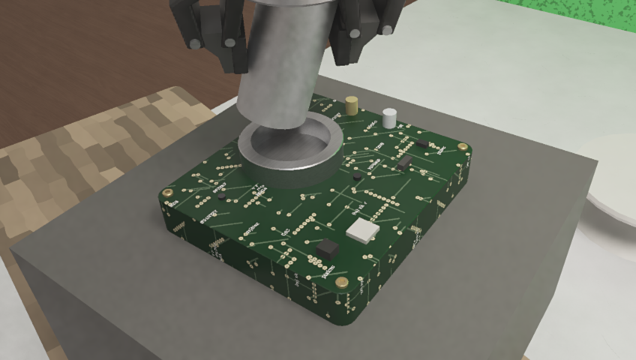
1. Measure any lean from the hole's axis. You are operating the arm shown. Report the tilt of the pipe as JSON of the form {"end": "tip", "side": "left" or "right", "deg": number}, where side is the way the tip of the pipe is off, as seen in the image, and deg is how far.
{"end": "tip", "side": "left", "deg": 17}

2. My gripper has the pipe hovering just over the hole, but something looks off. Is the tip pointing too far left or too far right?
Too far left.

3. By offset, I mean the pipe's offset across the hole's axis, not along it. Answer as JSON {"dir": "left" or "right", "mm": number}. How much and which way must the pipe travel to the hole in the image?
{"dir": "right", "mm": 8}

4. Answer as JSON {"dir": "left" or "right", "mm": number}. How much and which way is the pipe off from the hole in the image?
{"dir": "left", "mm": 8}

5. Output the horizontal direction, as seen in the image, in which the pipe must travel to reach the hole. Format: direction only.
right

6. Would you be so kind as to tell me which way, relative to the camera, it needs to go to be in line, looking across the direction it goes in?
Toward the camera

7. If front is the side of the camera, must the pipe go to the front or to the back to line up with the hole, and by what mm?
To the front, 11 mm.

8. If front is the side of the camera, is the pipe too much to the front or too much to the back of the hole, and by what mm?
Too much to the back, 11 mm.
